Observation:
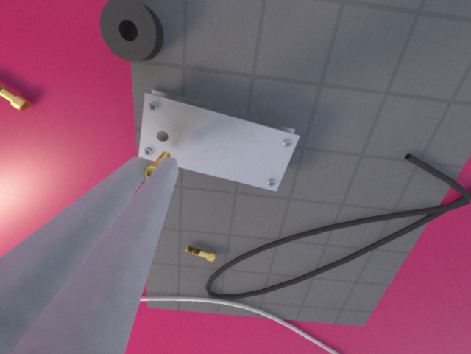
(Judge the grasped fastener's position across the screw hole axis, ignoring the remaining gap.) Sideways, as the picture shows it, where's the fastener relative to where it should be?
Too far right
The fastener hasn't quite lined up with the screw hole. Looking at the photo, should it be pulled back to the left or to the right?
It should be pulled back to the left.
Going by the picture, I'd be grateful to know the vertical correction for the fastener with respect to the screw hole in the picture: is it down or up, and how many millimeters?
Up, 7.5 mm
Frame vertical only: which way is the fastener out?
Toward the bottom
